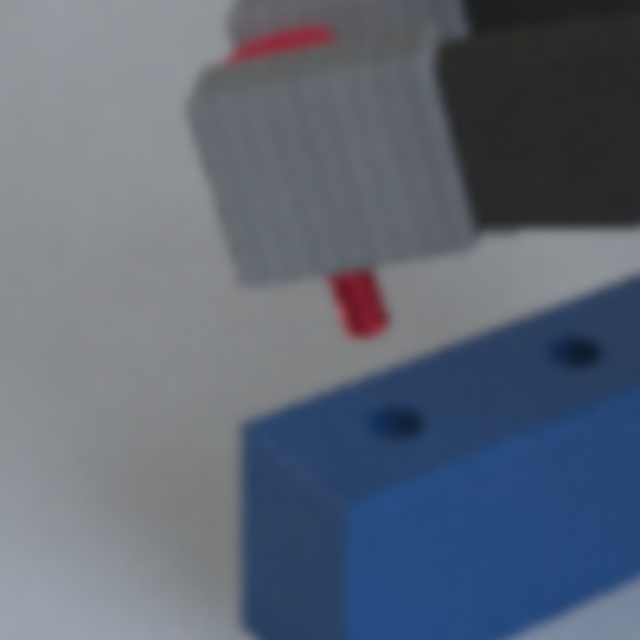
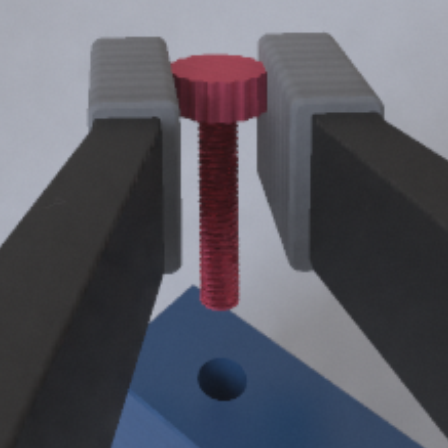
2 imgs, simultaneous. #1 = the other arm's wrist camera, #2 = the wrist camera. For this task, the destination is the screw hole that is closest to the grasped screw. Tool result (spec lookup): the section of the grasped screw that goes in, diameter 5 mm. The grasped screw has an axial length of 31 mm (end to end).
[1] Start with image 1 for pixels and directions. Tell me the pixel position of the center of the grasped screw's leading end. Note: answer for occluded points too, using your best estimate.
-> (369, 328)

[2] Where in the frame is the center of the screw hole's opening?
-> (394, 422)

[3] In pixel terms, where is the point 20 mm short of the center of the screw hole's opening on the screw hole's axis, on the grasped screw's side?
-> (401, 254)

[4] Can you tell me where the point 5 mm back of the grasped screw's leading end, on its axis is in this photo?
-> (354, 286)

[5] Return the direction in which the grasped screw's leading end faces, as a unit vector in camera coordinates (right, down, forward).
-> [0.28, 0.83, 0.48]

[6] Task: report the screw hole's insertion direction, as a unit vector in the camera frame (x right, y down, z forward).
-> [-0.05, 0.83, 0.56]

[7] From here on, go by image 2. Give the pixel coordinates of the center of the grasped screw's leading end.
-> (219, 300)

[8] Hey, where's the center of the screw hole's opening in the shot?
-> (222, 379)

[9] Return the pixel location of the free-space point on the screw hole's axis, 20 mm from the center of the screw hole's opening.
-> (221, 269)

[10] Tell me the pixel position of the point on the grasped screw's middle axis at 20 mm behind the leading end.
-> (218, 150)

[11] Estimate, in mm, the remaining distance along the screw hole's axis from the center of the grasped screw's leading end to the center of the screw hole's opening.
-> 11 mm

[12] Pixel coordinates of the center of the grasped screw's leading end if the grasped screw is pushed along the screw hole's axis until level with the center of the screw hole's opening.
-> (220, 359)

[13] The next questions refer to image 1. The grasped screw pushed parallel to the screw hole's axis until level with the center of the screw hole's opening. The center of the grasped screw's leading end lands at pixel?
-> (366, 419)

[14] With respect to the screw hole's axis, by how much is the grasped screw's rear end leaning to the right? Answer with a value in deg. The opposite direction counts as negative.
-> -19

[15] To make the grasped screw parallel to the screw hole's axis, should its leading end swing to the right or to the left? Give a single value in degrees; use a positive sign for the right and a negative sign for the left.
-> -19

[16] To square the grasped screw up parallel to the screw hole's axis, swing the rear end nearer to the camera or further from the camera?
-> Nearer

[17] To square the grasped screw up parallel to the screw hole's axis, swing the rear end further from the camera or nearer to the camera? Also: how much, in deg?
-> Nearer, 4°

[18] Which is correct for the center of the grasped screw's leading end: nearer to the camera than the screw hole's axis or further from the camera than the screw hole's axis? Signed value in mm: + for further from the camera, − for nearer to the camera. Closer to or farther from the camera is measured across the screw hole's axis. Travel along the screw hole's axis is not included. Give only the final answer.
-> 0

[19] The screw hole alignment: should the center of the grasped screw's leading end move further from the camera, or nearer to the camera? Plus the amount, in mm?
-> 0 mm

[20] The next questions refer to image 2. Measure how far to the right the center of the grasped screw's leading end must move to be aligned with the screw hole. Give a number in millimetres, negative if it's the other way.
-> 0
